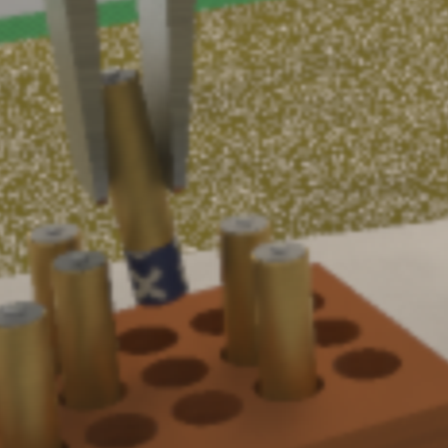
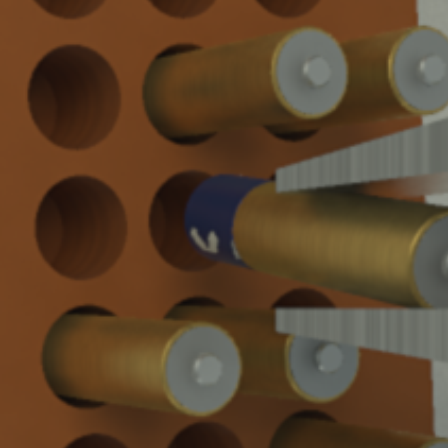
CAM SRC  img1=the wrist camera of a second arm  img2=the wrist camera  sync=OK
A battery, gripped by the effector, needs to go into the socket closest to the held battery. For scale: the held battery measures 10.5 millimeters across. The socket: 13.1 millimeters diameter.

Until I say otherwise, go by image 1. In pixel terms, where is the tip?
(162, 295)
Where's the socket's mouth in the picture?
(175, 372)
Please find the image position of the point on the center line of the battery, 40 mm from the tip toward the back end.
(115, 97)
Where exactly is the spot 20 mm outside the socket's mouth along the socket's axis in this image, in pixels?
(166, 274)
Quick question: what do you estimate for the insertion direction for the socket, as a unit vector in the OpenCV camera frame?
[0.06, 0.97, 0.25]
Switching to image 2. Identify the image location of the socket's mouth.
(192, 221)
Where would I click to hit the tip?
(221, 217)
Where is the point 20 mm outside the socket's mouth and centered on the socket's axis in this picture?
(284, 216)
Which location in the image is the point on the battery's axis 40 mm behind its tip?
(429, 258)
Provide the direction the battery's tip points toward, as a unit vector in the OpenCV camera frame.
[-0.34, -0.15, 0.93]
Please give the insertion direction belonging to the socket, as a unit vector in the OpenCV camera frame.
[-0.39, -0.03, 0.92]
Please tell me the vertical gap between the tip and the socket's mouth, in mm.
14 mm
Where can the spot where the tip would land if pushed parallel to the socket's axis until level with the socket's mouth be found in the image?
(161, 220)
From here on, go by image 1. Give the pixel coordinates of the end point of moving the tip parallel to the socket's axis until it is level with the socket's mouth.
(168, 362)
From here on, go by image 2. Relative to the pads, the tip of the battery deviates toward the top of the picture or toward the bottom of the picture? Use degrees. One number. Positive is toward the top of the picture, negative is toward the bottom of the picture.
9
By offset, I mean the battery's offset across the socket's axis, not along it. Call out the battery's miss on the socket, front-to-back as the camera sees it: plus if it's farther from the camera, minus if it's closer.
-5 mm
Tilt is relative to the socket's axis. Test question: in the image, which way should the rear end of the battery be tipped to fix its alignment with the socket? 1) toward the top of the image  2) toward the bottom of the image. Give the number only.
1
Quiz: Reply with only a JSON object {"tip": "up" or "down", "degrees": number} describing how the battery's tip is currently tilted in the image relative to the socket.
{"tip": "up", "degrees": 7}
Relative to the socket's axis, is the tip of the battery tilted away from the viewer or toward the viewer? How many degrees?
away, 3°
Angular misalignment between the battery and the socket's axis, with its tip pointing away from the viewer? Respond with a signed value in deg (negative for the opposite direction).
3
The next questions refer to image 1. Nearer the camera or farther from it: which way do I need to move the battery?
Nearer the camera.
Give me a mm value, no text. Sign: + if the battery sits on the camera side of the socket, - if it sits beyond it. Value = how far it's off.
-4
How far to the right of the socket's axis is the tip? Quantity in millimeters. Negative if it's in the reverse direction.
-1
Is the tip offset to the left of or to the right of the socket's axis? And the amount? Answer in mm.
left, 1 mm
